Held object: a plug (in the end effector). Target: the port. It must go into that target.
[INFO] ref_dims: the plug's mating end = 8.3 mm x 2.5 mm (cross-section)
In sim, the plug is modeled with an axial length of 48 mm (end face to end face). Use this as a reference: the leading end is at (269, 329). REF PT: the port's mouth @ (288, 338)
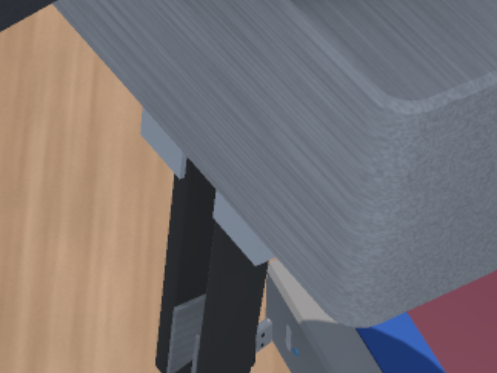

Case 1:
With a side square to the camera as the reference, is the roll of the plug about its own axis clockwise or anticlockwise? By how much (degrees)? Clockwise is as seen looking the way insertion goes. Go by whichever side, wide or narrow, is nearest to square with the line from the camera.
anticlockwise, 29°

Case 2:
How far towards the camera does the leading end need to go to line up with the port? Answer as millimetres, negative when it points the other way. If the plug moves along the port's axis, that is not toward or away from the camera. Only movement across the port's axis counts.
1.2

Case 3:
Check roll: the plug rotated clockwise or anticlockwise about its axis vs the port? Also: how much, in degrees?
0°

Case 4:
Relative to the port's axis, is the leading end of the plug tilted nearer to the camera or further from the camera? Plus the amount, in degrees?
further, 12°

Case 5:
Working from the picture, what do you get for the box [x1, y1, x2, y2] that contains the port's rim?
[285, 324, 291, 352]

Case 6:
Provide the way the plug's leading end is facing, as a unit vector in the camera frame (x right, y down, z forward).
[0.75, -0.54, 0.38]

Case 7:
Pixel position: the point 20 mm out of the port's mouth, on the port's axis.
(210, 366)

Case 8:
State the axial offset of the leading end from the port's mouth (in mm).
3.4 mm

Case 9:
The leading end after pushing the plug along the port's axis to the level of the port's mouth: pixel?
(282, 324)
